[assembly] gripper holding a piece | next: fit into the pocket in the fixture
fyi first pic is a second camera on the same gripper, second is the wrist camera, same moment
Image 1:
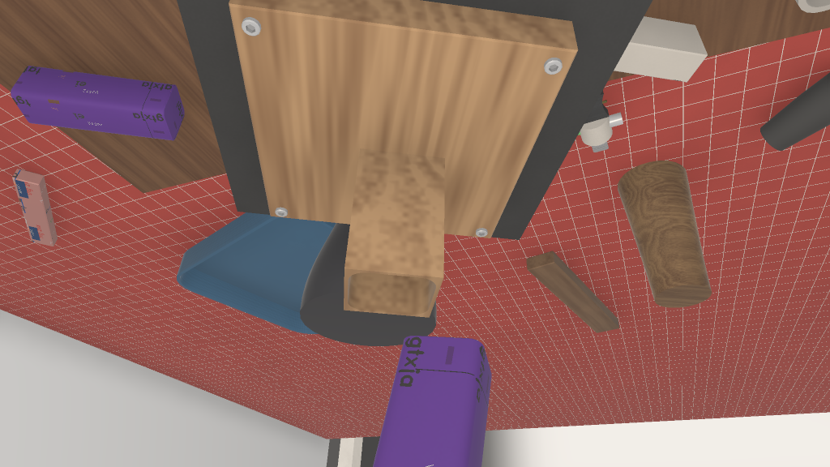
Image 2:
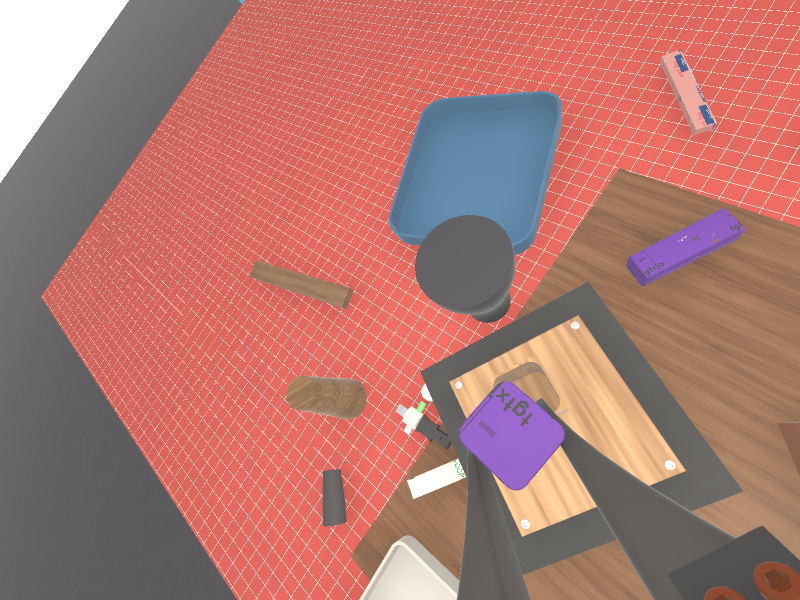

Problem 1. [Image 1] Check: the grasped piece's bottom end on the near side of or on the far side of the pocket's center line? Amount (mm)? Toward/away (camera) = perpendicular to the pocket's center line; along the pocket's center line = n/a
near side, 7.1 mm
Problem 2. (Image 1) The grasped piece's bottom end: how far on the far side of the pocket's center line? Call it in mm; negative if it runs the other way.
-7.1
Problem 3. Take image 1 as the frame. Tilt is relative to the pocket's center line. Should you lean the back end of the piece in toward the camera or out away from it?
away
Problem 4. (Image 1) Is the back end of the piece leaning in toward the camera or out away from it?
toward
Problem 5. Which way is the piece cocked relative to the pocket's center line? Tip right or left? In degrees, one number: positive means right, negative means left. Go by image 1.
9
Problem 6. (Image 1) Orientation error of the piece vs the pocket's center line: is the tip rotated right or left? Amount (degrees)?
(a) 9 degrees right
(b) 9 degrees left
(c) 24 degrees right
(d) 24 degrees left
a
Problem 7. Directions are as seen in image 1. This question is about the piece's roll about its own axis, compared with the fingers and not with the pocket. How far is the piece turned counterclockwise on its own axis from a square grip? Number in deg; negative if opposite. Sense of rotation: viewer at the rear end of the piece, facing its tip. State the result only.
14
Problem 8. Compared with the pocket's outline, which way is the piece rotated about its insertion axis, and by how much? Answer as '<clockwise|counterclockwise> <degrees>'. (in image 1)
counterclockwise 22
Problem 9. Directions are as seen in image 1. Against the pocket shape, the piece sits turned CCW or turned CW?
CCW
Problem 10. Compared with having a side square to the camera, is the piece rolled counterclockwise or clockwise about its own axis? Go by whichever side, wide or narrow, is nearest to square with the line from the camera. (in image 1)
counterclockwise
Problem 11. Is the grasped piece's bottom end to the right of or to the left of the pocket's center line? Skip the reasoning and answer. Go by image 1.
right
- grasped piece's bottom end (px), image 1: [448, 357]
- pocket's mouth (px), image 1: [390, 295]
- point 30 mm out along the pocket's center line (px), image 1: [383, 385]
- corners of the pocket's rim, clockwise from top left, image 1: [348, 270], [439, 279], [426, 315], [347, 309]
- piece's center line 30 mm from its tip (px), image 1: [430, 461]
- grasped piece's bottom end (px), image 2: [496, 424]
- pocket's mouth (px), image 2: [525, 393]
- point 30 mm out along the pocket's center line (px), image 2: [518, 388]
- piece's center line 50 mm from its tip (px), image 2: [504, 429]
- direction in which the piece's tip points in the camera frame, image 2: [0.18, 0.27, 0.94]
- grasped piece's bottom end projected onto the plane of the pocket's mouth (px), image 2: [503, 424]
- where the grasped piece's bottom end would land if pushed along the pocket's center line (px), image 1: [448, 287]
